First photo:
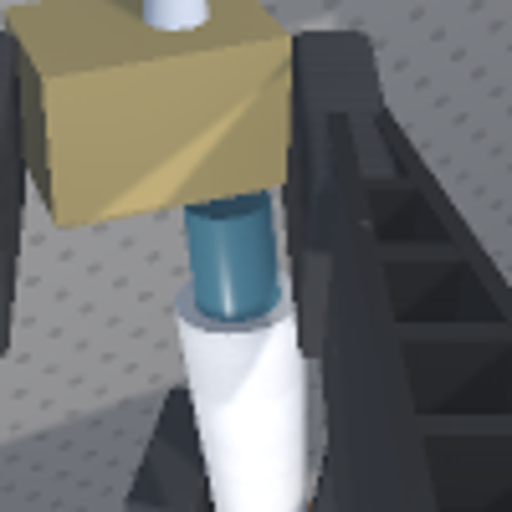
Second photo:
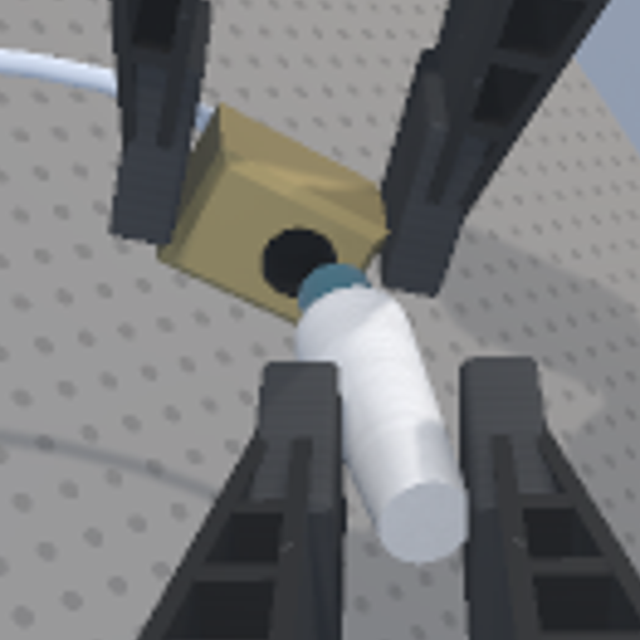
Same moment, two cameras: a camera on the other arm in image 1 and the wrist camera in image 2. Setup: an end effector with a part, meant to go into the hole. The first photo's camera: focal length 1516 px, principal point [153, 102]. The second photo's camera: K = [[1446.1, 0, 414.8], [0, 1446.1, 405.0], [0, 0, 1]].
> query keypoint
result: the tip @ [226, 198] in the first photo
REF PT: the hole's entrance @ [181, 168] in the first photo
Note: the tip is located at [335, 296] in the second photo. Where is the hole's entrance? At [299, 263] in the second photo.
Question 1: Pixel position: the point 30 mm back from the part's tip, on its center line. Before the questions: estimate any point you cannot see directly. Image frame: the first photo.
[253, 439]

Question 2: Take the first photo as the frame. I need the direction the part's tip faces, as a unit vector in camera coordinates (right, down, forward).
[-0.12, -0.91, -0.40]

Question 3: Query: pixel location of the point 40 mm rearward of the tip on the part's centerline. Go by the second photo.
[405, 470]

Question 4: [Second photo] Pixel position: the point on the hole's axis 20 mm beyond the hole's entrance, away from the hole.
[311, 343]

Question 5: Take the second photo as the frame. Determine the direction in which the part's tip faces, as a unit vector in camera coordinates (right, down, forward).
[-0.22, -0.49, 0.85]

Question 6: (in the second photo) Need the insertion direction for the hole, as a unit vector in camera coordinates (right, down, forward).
[-0.13, -0.53, 0.84]

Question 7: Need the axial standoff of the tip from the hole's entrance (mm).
4.5 mm

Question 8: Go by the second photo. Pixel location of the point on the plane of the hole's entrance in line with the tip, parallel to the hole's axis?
[331, 279]

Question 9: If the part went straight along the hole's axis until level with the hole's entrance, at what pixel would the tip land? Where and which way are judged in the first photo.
[225, 160]

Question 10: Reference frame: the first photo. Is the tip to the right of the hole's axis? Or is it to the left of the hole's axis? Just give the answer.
right

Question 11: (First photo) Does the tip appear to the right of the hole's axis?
yes

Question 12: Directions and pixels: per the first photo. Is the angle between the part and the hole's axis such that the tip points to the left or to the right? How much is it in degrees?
left, 4.2°

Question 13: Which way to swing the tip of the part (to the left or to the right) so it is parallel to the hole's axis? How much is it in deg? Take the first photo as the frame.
right, 4.2°

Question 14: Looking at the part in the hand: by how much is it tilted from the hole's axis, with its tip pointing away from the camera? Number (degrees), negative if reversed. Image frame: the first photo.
3.2
